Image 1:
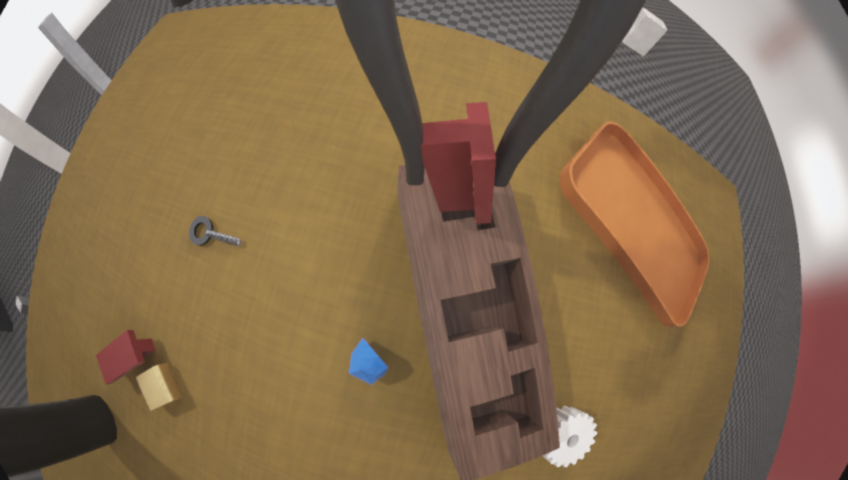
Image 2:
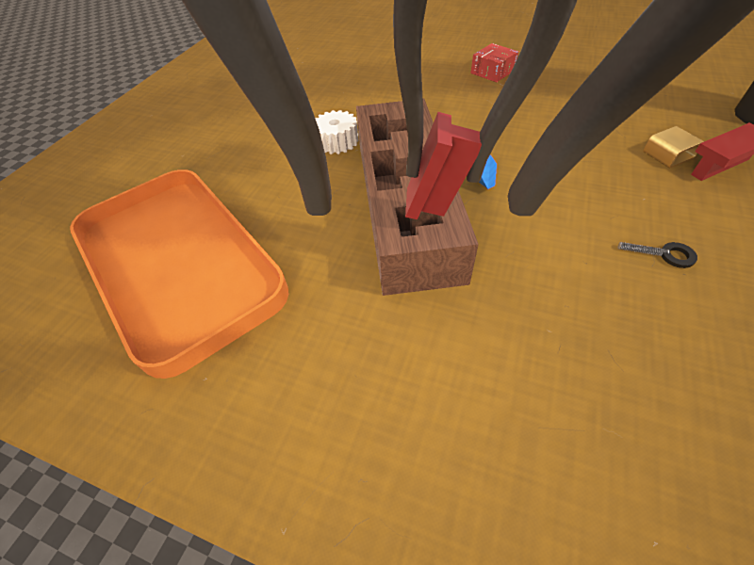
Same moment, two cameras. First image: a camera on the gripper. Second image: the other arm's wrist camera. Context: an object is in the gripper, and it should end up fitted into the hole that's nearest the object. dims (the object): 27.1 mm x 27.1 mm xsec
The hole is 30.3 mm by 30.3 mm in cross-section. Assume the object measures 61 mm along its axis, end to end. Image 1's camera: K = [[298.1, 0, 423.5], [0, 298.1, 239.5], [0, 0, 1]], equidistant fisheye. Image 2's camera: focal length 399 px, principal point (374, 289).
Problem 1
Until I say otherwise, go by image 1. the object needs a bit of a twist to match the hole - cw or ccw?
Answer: ccw

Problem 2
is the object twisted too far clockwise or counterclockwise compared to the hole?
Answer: clockwise

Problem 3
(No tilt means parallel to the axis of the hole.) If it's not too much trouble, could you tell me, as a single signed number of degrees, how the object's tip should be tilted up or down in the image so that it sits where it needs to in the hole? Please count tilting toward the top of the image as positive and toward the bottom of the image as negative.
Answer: +4.9°

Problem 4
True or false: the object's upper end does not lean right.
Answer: true

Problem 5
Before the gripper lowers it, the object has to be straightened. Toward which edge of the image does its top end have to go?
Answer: Right

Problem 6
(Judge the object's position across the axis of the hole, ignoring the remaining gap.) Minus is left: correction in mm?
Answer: 4 mm

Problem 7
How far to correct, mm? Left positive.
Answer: -4 mm

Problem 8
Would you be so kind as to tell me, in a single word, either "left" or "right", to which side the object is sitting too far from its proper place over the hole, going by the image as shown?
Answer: left
